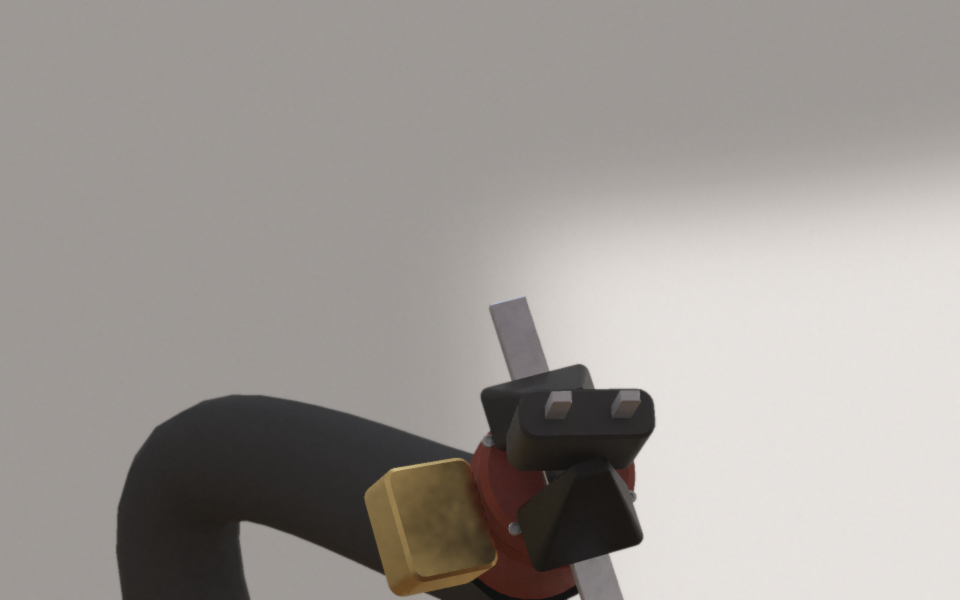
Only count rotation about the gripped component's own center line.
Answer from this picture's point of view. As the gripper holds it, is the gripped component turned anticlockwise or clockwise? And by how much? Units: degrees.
Clockwise, 14°

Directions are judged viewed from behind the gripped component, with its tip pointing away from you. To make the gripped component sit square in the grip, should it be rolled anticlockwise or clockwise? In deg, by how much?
Clockwise, 14°

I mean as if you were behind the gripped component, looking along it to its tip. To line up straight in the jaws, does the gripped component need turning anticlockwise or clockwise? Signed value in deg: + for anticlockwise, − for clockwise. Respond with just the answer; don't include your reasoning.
-14

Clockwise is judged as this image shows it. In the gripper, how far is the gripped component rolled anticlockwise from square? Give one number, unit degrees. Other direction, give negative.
-14
